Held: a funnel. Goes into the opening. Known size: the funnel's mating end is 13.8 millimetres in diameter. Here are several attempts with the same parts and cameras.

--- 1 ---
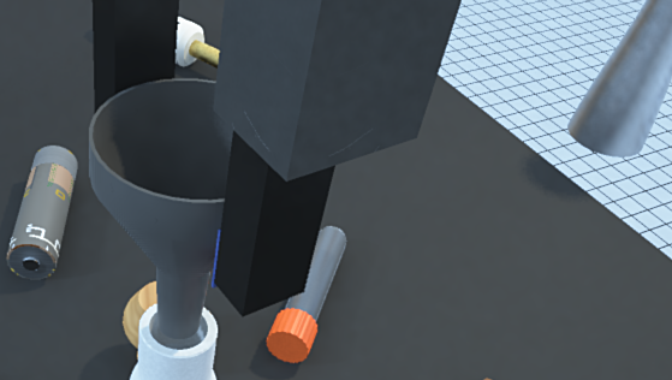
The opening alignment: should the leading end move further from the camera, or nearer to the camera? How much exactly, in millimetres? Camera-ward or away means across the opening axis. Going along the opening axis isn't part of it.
0.1 mm further
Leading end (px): [178, 323]
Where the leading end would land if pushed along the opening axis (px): [178, 327]
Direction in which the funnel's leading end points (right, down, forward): [-0.06, 0.70, 0.71]

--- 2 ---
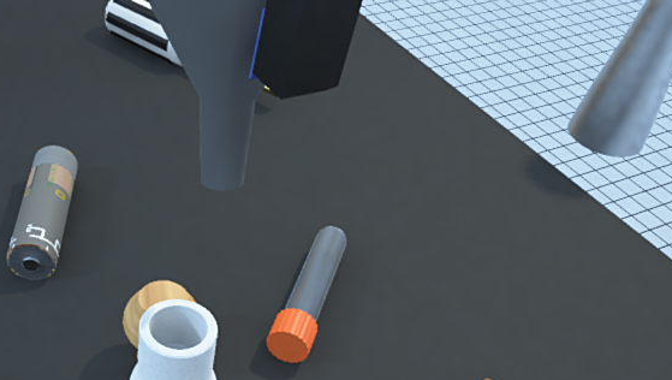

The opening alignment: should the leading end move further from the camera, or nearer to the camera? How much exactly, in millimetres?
25.5 mm nearer
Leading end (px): [222, 181]
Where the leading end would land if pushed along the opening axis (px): [212, 263]
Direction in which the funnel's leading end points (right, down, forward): [-0.03, 0.84, 0.53]

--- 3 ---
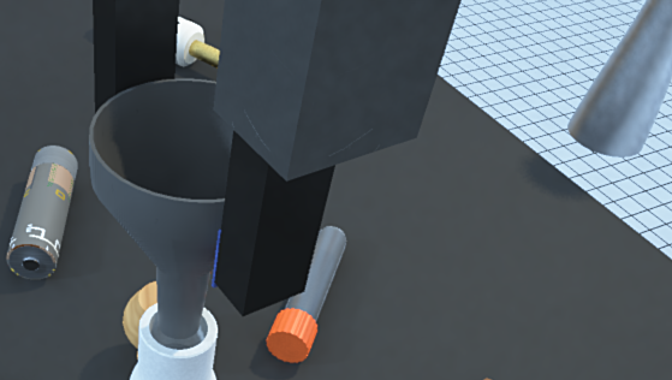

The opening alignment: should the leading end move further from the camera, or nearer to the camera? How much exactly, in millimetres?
0.0 mm
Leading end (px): [178, 323]
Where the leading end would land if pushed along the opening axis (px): [178, 326]
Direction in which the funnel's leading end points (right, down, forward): [-0.06, 0.70, 0.71]

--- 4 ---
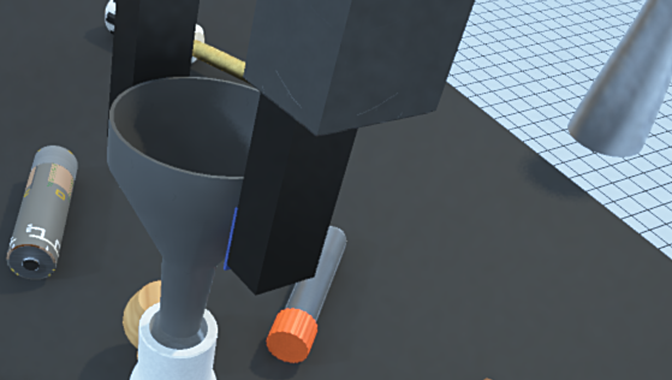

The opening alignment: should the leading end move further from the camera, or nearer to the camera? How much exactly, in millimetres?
0.5 mm nearer
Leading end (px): [179, 323]
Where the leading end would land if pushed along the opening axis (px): [179, 325]
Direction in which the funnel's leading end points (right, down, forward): [-0.12, 0.76, 0.64]

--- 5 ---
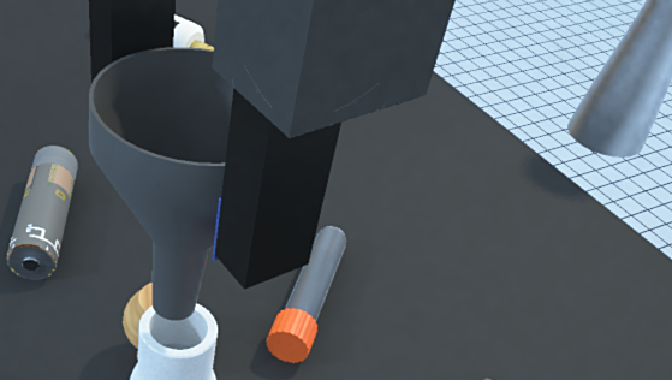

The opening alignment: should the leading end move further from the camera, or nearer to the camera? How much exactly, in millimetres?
1.2 mm further
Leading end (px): [173, 304]
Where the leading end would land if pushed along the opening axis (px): [171, 329]
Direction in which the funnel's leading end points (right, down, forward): [-0.10, 0.71, 0.70]
